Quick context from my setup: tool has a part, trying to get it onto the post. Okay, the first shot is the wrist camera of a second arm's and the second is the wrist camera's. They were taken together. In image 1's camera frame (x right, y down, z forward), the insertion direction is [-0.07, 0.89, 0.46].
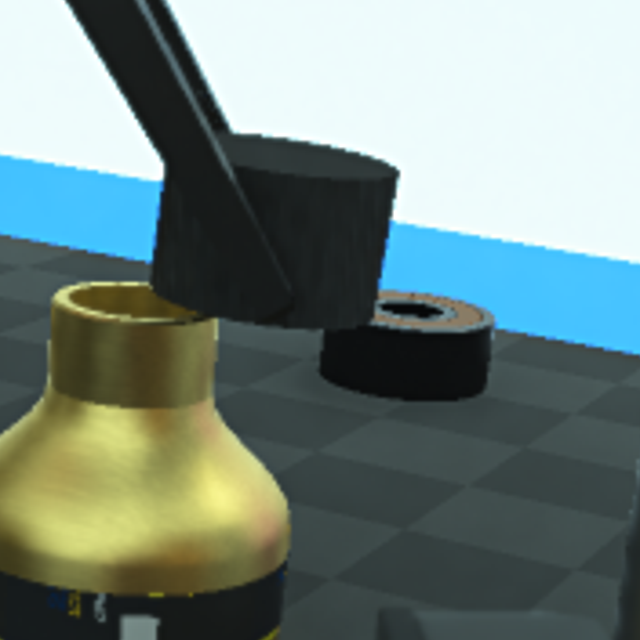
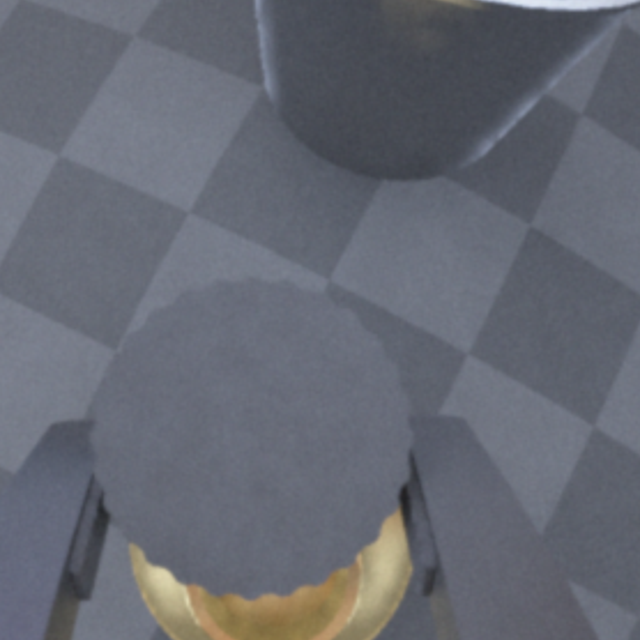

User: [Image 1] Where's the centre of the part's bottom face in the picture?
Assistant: (261, 299)

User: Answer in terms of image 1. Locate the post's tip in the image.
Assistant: (136, 301)

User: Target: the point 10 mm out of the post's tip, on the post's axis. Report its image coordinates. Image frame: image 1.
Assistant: (142, 217)

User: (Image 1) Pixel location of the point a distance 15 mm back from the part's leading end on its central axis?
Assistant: (280, 175)

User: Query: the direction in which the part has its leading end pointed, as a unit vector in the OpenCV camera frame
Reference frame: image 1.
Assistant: [-0.12, 0.88, 0.45]

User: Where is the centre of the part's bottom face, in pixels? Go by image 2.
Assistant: (257, 443)

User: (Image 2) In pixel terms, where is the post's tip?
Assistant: (272, 578)

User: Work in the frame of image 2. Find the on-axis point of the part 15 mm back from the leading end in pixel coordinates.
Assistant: (251, 438)

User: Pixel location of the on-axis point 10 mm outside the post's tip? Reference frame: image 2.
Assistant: (272, 600)

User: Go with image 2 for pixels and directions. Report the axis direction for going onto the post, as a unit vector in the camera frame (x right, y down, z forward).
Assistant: [-0.06, -0.08, 0.99]

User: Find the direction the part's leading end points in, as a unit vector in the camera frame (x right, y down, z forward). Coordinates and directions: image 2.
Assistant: [-0.05, -0.03, 1.00]

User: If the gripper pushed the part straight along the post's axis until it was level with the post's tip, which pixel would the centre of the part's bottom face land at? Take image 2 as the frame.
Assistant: (257, 442)

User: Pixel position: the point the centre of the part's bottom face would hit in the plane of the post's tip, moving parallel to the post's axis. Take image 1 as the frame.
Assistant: (260, 307)

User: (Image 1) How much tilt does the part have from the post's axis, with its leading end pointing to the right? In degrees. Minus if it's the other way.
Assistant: -3

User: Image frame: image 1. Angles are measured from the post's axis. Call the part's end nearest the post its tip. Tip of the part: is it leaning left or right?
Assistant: Left.

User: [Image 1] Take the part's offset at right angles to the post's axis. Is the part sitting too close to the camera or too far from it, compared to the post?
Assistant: Too far

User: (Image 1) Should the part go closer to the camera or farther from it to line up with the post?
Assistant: Closer

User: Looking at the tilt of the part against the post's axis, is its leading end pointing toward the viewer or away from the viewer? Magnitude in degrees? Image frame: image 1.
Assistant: Toward, 1°

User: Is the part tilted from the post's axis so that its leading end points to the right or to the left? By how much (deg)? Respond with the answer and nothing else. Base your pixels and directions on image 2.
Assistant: Right, 1°

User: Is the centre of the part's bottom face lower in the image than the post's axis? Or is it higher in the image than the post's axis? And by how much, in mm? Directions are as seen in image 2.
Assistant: Higher, 15 mm

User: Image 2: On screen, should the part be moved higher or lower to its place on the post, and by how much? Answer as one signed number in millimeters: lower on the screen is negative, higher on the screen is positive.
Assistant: -15 mm
